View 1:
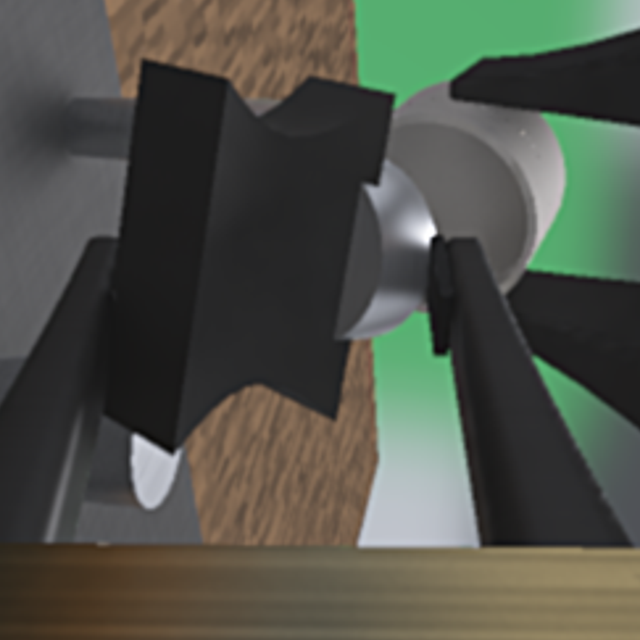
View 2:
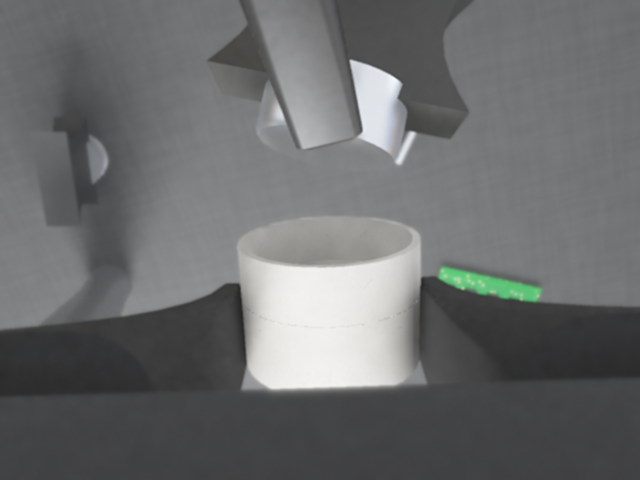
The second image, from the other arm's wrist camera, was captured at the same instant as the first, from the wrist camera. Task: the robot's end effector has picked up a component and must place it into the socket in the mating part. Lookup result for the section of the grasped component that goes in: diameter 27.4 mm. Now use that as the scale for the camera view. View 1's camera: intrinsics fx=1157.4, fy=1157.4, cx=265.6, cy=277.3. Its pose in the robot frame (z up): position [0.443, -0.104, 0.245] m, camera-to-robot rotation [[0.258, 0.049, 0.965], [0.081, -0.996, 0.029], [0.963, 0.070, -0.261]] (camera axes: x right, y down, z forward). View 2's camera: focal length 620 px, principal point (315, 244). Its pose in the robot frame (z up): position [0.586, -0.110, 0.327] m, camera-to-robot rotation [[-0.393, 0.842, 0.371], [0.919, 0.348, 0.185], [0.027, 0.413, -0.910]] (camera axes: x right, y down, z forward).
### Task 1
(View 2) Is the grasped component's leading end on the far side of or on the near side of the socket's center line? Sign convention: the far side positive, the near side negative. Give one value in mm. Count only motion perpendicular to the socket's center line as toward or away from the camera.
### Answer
+5.5
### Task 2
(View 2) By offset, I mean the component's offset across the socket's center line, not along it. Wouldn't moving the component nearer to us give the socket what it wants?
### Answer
Yes
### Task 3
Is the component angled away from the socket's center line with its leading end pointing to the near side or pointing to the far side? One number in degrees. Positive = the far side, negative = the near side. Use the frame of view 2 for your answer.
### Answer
-24
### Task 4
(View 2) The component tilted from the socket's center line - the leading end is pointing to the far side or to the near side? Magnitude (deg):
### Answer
24° to the near side
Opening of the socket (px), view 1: (430, 217)
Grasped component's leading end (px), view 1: (365, 246)
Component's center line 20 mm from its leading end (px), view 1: (270, 251)
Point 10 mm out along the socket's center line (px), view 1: (411, 239)
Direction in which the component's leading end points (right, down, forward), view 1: [0.71, -0.05, 0.70]
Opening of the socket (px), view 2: (328, 238)
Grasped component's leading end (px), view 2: (325, 150)
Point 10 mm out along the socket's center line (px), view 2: (326, 185)
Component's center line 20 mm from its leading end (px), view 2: (346, 50)
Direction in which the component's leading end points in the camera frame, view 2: [-0.20, 0.97, -0.11]
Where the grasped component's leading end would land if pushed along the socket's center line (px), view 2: (328, 230)
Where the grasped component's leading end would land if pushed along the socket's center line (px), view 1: (396, 212)
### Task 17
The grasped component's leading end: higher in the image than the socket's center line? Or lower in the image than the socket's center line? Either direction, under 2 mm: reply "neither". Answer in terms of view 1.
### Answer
neither
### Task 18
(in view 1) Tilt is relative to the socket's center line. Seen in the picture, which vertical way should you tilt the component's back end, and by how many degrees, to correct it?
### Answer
Down, 14°
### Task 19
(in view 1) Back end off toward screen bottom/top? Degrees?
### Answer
Toward screen top, 14°
